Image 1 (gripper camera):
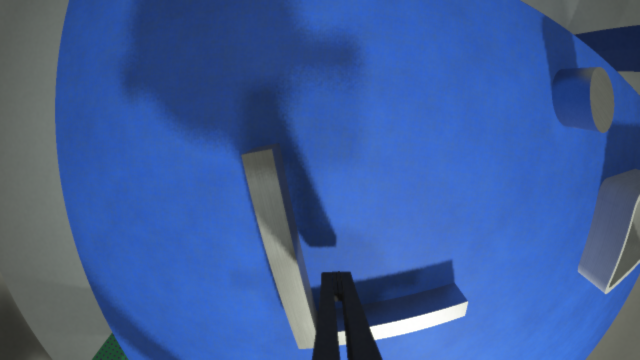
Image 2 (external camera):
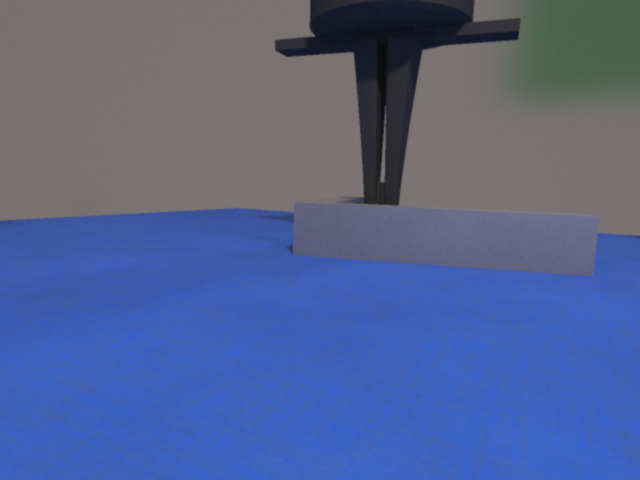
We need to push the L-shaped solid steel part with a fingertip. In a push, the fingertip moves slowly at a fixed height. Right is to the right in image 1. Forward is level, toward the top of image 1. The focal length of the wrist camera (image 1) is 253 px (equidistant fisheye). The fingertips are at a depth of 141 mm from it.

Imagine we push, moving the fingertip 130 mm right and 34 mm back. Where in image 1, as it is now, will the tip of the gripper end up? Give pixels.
(496, 292)

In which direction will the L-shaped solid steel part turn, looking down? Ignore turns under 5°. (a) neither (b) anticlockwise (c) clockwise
a

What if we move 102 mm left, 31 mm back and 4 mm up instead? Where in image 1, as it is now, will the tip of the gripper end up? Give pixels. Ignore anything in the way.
(186, 305)

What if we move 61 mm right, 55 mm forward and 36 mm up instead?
(484, 208)

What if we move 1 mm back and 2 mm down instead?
(335, 274)
